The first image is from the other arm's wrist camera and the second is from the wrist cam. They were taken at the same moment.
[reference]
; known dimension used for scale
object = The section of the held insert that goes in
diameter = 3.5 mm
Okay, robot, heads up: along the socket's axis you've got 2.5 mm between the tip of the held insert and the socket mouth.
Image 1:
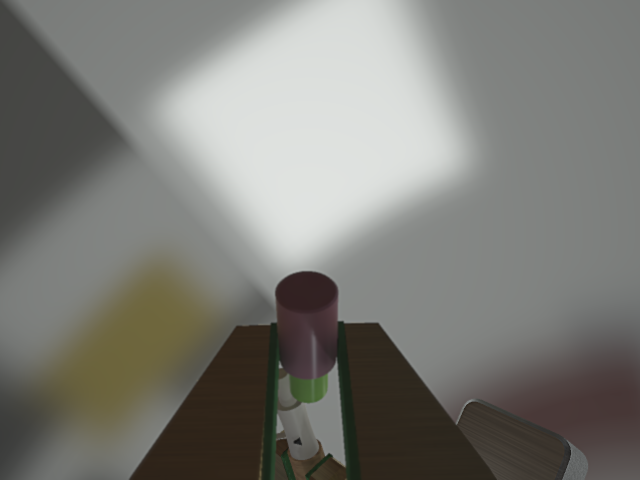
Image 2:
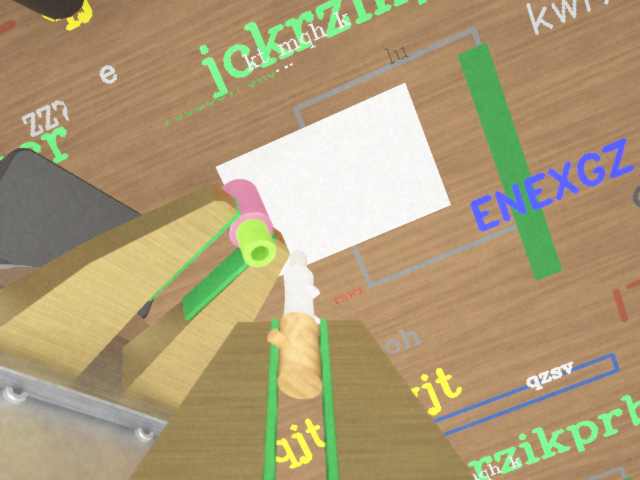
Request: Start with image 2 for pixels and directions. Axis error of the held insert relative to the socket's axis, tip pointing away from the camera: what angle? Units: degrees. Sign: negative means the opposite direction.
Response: 7
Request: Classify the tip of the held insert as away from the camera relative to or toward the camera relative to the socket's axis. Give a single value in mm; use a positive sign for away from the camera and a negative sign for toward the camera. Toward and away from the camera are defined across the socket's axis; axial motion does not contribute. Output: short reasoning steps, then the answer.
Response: Image 2: tip at (298, 256), socket at (259, 253)
Image 1: tip at (279, 373), socket at (308, 387)
Let g be the gap along the axis, d the offset away from image 2's camera, and s the offset to the right in image 2
s ≈ 7.3 mm
In image 2 it looks 3.4 mm out along the axis: 0.63 g + 0.77 d - 0.04 s = 3.4
In image 1 it looks -5.6 mm across the axis (right is positive): -0.9 d - 0.43 s = -5.6
Solving: g = 2.5 mm, d = 2.7 mm
=> 2.7
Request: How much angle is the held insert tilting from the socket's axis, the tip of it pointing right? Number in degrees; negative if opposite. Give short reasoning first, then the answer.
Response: Tip at (298, 256)
30 mm back along its center line: (299, 364)
If it were straight, that would be at (349, 363)
The difference has a component of 45.9 px left
At about 6.05 px/mm, that's 45.9 / 6.05 = 7.6 mm
Its rear end leans asin(7.6 / 30) = 15° that way, so its tip points right
=> 15
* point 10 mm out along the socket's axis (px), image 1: (309, 419)
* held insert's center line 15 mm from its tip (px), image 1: (297, 428)
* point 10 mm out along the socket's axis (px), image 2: (271, 283)
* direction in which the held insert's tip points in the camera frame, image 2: [-0.02, -0.56, 0.83]
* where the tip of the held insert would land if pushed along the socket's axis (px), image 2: (295, 249)
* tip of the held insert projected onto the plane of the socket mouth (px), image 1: (279, 365)
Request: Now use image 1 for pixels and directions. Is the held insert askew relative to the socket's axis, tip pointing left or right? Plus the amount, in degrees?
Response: 12° left
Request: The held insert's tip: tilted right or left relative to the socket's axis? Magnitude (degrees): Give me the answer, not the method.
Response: 12° left
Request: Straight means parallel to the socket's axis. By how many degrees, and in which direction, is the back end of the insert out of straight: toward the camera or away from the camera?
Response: 11°, toward the camera
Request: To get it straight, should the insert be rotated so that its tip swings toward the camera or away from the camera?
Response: Toward the camera
